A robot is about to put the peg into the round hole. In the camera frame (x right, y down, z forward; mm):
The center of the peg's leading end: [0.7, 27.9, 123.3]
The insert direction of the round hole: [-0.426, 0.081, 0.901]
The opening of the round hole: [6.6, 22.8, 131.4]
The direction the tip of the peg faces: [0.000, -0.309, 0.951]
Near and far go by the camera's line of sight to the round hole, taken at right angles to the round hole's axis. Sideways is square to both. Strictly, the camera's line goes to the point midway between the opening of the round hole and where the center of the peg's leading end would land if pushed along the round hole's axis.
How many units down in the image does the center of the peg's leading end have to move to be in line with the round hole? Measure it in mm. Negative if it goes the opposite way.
-7.6
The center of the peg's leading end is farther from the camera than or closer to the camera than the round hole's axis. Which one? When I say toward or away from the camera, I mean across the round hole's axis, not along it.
Closer
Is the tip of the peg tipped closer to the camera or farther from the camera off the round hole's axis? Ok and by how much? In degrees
19° farther
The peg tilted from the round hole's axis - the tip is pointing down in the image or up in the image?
Up
